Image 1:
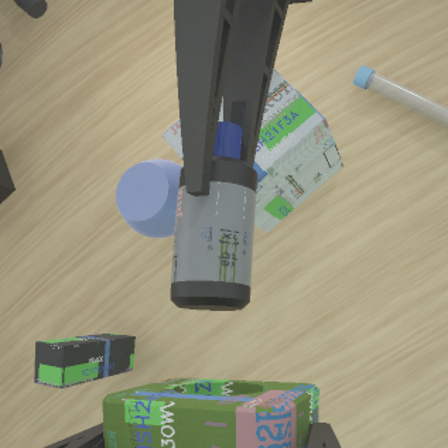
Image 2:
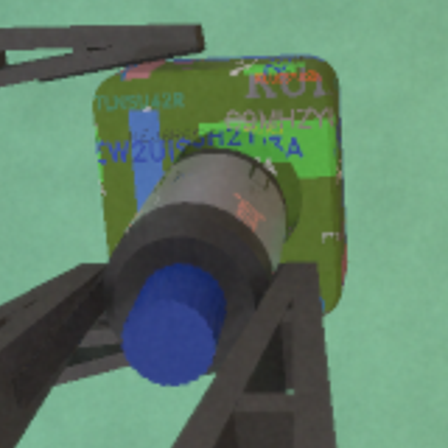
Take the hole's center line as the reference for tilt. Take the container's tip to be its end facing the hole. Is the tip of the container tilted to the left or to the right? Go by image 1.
The tip is tilted to the left.
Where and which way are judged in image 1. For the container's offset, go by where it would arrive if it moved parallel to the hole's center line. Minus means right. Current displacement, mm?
2.8 mm
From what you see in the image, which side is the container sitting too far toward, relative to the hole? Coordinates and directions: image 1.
The left
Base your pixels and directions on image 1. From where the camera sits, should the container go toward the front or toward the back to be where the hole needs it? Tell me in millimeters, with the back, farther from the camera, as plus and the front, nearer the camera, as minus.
-3.5 mm
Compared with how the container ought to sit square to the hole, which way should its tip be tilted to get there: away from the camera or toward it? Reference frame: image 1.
Away from the camera
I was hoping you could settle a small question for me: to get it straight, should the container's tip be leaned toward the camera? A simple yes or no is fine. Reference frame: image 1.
No
